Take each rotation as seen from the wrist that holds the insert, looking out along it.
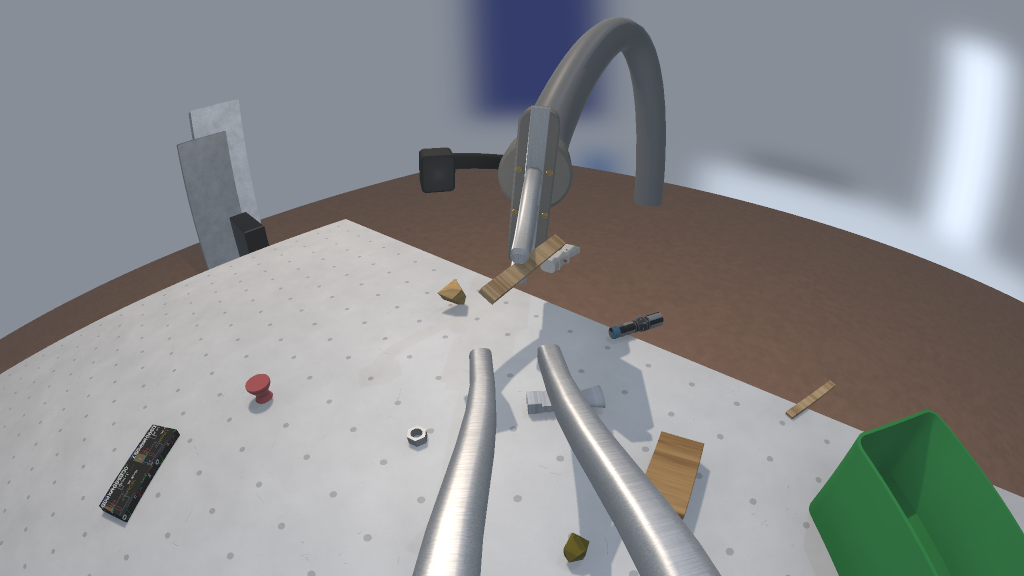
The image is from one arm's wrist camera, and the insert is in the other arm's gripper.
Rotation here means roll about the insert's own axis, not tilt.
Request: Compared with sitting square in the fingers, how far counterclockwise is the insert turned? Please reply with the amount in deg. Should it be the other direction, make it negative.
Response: +26
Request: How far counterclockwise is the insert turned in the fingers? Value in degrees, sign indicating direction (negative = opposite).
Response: +26
